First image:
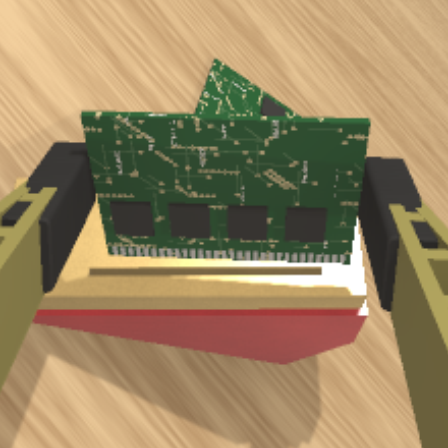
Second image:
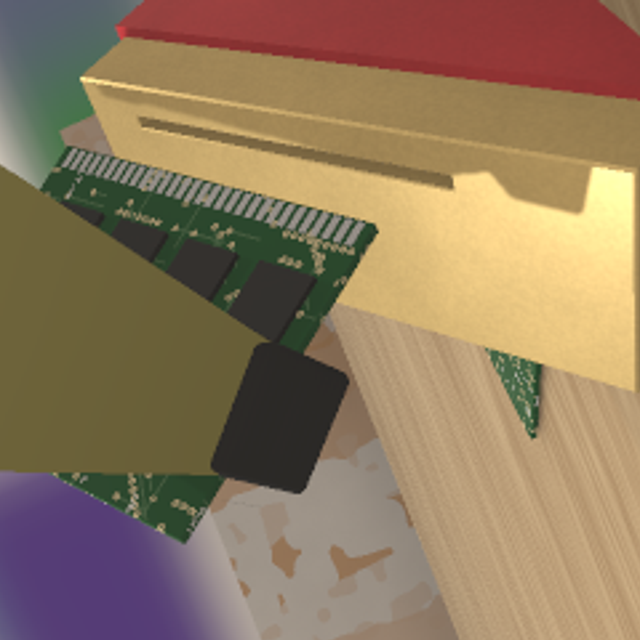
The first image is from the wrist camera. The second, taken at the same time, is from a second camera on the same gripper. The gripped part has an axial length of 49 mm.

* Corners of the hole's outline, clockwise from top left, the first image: (92, 268), (318, 267), (319, 275), (91, 275)
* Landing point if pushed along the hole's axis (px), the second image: (247, 145)
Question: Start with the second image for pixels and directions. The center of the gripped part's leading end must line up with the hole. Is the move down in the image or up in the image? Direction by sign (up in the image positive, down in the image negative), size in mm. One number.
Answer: -3.3
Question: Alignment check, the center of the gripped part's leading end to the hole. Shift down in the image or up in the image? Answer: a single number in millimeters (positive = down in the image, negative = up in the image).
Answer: 3.3
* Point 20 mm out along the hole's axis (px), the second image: (188, 235)
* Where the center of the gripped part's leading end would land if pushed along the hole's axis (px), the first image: (229, 270)
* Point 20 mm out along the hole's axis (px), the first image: (203, 242)
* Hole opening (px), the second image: (276, 149)
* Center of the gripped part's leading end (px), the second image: (207, 183)
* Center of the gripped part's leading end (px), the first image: (228, 257)
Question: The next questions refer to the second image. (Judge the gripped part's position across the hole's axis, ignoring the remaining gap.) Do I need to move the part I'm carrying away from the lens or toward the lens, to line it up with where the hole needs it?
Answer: I need to move it toward the lens.
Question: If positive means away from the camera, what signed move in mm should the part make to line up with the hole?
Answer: -5.3 mm
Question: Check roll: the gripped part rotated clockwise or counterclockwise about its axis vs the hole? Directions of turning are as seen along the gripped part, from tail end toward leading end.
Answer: Clockwise
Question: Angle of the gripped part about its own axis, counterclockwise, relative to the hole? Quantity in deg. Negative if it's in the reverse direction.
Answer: -3
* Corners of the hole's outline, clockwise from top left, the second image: (139, 117), (446, 176), (448, 189), (143, 128)
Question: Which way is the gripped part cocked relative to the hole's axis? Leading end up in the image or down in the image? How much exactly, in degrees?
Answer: 13° up
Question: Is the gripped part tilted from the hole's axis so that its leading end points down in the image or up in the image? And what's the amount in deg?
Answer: 13° up
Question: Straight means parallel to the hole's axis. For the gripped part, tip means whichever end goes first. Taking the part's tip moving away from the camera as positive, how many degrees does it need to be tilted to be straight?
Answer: 8°
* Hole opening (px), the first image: (205, 271)
